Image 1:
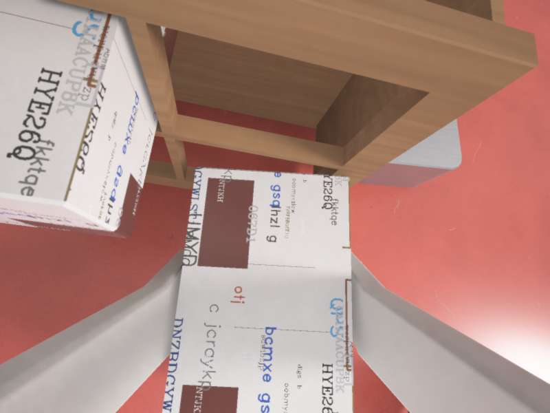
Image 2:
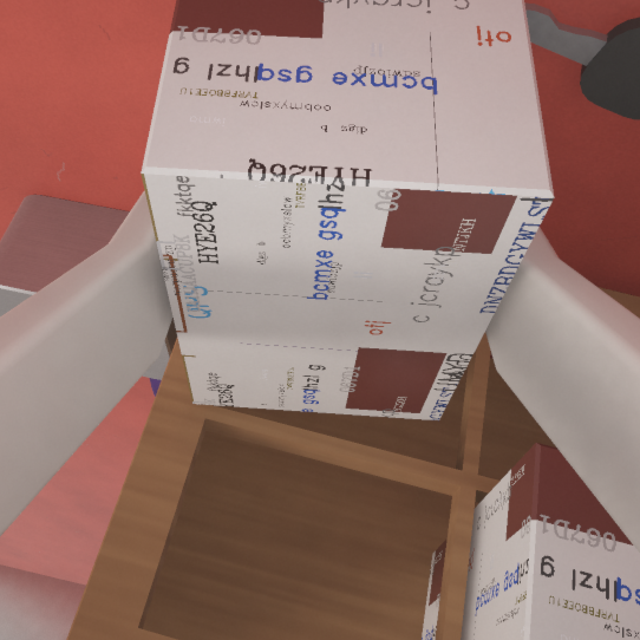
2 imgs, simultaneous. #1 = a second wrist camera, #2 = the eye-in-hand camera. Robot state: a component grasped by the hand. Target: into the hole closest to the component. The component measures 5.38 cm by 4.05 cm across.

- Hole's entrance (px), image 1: (252, 175)
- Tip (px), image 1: (271, 190)
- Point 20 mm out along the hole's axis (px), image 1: (245, 223)
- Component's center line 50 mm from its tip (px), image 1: (264, 318)
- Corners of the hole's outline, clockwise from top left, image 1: (174, 139), (338, 169), (302, 199), (184, 180)
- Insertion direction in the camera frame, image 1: [0.10, -0.96, 0.25]
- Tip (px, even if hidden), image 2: (318, 330)
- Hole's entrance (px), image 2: (352, 351)
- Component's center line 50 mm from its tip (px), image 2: (333, 203)
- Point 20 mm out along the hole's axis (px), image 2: (365, 308)
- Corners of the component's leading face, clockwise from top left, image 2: (215, 253), (428, 266), (435, 418), (196, 402)
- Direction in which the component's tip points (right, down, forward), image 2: [0.00, 0.53, 0.85]
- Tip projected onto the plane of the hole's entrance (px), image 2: (316, 339)
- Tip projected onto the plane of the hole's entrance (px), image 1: (272, 180)

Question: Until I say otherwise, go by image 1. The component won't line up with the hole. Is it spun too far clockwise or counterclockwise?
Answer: It's spun 10.2° too far counterclockwise.

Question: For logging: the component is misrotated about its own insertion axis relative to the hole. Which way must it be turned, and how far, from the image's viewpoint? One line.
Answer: clockwise 10.2 degrees

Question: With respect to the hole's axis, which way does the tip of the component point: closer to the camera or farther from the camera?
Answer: Farther

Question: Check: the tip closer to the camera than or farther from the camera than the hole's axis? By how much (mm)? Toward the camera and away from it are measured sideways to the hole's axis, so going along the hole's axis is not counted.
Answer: Farther, 1.8 mm

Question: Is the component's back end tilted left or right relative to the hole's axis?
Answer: Right

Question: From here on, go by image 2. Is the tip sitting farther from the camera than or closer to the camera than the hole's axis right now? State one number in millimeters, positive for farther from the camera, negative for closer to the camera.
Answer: 0.5
